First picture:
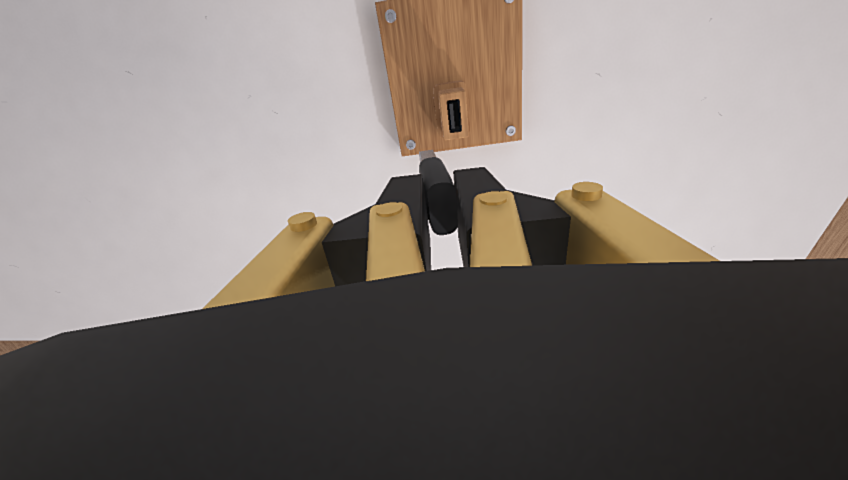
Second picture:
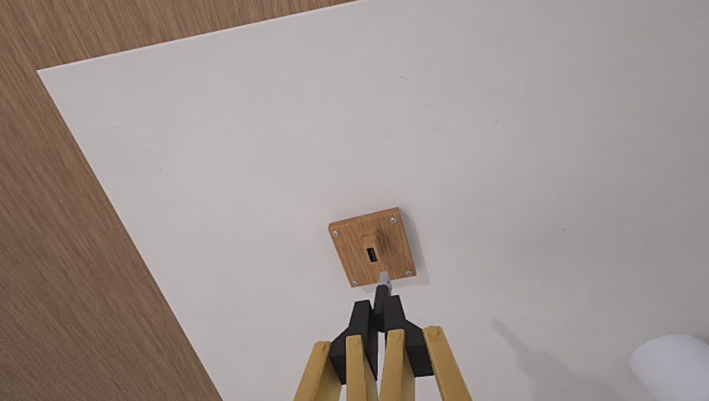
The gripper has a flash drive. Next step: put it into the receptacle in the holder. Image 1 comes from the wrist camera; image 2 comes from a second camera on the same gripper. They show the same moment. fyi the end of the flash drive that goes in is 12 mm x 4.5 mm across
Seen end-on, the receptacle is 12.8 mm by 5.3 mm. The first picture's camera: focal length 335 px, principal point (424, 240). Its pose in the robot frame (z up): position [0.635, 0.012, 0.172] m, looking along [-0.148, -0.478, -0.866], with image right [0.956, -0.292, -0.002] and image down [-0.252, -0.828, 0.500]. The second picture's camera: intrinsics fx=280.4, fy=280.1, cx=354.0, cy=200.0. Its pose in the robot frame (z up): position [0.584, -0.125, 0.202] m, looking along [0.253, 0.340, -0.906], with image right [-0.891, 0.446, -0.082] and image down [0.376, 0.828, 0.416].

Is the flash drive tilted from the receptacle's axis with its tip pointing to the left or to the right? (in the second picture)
Right
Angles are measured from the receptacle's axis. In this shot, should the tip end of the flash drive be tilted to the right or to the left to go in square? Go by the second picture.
It should be tilted to the left.
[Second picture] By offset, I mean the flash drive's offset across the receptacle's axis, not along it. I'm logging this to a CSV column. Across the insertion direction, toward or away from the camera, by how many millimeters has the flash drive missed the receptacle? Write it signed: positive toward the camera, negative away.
11
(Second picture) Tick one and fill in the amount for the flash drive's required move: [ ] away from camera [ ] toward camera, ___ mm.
Away from camera, 11 mm
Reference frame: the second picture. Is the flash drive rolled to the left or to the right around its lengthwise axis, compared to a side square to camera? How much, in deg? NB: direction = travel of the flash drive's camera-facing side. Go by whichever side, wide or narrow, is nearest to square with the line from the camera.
19° left
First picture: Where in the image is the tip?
(427, 169)
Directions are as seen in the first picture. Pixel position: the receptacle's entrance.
(454, 116)
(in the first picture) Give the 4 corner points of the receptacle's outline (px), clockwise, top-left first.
(446, 100), (459, 98), (462, 131), (449, 133)
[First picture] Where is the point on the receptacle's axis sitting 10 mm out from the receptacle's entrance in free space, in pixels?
(456, 121)
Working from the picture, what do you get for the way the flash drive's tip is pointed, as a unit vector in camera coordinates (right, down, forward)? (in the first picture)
[-0.10, -0.48, 0.87]
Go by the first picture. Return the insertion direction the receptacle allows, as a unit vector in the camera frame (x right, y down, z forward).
[0.00, -0.50, 0.87]
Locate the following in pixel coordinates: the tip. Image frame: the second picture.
(386, 279)
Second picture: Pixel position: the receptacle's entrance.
(371, 255)
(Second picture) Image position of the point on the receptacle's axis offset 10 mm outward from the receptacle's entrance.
(371, 263)
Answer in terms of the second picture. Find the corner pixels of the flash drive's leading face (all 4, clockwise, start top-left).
(380, 271), (387, 270), (392, 286), (385, 287)
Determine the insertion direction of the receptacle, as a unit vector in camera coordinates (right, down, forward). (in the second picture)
[0.08, -0.42, 0.91]
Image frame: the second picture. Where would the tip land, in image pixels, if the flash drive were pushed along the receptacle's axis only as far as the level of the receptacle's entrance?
(385, 243)
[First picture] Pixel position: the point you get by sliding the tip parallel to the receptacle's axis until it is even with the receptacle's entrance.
(427, 139)
